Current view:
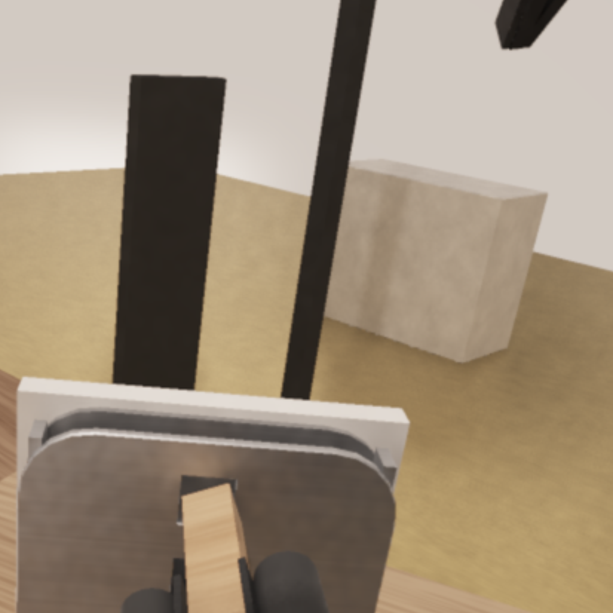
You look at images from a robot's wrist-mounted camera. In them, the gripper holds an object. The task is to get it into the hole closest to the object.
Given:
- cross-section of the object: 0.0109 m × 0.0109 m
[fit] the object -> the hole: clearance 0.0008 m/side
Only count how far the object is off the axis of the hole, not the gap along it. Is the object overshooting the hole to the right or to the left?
right
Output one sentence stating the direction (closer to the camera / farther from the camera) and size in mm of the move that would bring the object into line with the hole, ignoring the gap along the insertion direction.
Move it 1 mm closer to the camera.
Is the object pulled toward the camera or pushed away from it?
pushed
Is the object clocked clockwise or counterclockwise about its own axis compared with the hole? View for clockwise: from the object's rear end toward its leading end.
counterclockwise
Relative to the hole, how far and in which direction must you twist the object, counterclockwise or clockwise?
Twist it 22° clockwise.
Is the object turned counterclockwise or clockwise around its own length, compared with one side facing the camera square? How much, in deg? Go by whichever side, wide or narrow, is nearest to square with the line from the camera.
counterclockwise, 11°
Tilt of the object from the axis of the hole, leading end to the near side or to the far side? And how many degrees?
0°
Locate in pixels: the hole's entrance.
(206, 502)
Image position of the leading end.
(212, 509)
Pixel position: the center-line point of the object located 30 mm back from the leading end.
(220, 581)
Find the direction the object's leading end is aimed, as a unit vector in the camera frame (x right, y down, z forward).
[-0.02, -0.48, 0.88]
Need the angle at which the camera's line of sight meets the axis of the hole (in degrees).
28°
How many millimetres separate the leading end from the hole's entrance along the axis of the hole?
2 mm
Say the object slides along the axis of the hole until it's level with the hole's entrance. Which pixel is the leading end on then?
(211, 504)
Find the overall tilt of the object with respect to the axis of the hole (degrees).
1°
